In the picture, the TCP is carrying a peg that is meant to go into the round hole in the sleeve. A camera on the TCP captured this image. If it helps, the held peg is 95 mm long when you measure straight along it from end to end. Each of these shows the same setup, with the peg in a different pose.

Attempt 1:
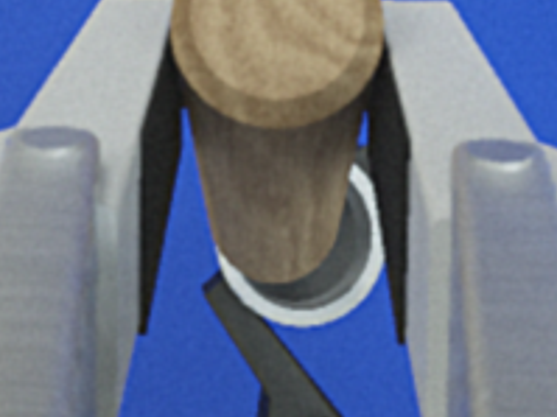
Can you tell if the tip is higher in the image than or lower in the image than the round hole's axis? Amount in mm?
2.3 mm higher
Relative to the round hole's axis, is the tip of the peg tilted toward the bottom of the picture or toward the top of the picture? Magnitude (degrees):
10° down
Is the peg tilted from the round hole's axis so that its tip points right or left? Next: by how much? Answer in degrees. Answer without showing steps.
1° right
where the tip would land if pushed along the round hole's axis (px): (272, 216)

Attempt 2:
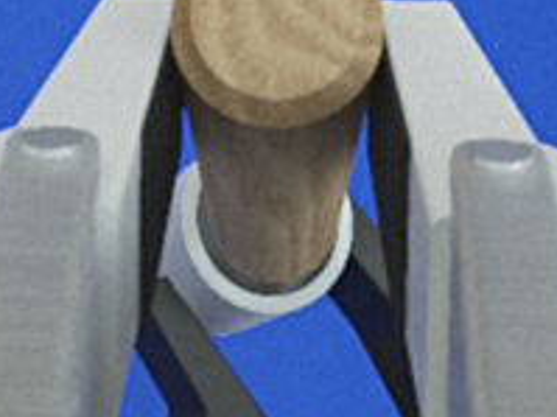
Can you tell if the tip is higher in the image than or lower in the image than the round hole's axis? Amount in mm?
0.3 mm lower
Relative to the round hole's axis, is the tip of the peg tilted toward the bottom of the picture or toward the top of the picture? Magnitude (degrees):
1° down
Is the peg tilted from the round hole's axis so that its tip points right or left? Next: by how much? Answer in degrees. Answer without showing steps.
16° right
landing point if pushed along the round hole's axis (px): (268, 218)

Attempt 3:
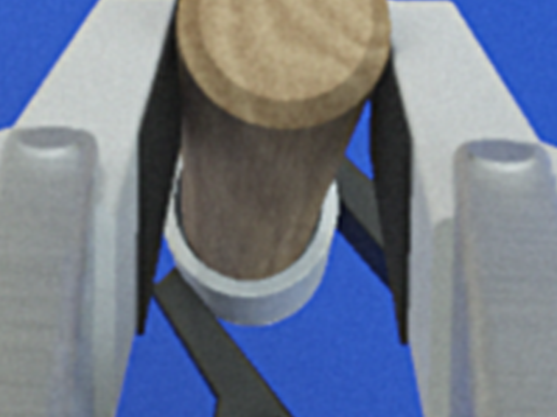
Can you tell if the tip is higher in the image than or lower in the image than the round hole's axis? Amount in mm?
2.1 mm lower
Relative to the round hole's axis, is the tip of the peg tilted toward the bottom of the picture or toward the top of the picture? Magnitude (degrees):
0°
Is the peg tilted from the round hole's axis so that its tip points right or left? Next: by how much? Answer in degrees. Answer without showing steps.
3° left
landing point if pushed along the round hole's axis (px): (247, 214)

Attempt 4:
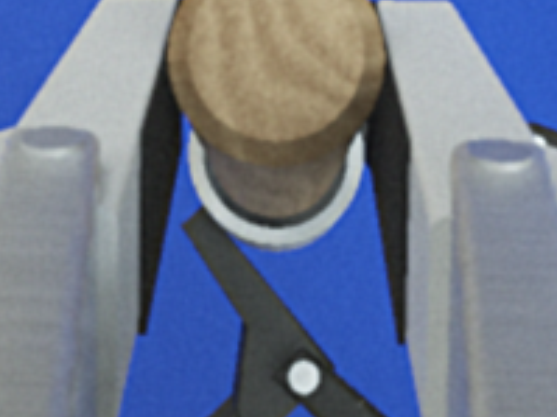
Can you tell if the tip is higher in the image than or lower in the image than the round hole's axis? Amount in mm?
0.0 mm
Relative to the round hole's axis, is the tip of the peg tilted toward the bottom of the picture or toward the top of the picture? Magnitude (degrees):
0°
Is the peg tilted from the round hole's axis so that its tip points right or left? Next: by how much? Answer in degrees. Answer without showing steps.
0°
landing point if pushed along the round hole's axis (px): (275, 151)

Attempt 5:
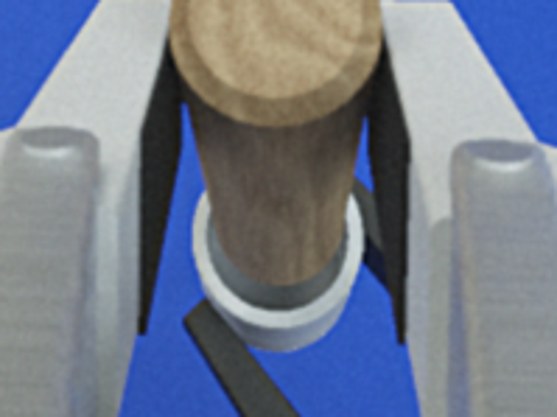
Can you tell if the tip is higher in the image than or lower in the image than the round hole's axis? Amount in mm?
0.2 mm higher
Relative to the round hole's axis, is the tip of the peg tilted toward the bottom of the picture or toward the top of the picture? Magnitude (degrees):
0°
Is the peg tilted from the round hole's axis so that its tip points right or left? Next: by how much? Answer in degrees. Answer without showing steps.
1° right
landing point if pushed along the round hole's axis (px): (278, 233)

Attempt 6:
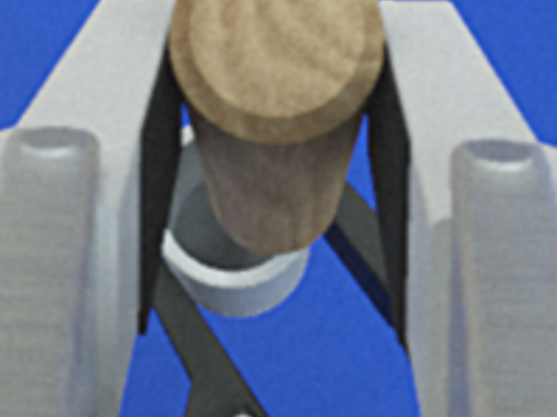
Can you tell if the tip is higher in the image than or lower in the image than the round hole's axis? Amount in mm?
1.2 mm lower
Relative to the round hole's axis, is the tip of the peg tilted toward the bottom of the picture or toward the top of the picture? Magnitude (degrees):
3° up
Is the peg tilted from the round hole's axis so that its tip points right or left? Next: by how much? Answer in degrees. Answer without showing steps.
0°
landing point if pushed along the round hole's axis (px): (274, 204)

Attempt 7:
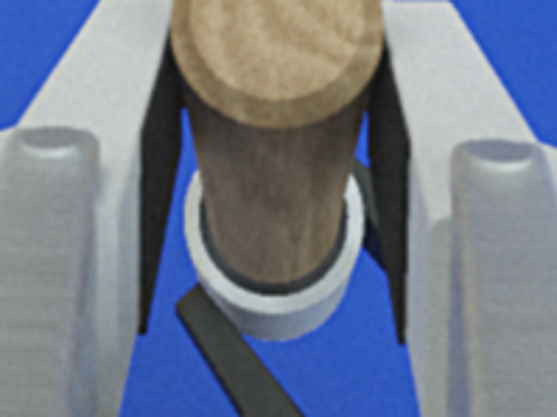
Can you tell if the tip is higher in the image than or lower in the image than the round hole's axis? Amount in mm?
0.0 mm
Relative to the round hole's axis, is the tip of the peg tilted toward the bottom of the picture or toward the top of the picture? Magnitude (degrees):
0°
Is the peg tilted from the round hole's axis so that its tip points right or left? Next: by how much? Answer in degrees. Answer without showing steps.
0°
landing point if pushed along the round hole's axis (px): (273, 215)

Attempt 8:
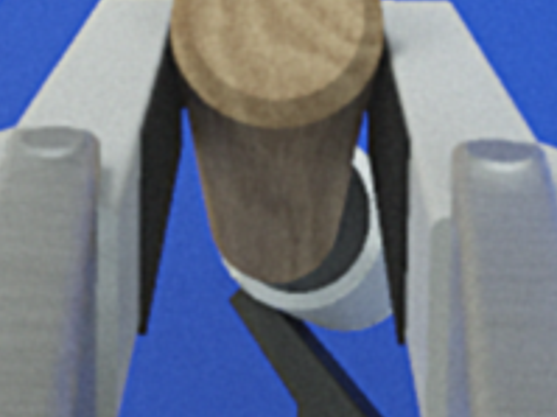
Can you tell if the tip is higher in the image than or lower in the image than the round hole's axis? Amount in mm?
0.8 mm lower
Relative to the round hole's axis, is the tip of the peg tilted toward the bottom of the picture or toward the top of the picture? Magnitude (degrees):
1° down
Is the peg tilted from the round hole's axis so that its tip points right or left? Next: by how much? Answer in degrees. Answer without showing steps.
14° left
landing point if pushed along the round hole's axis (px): (279, 219)
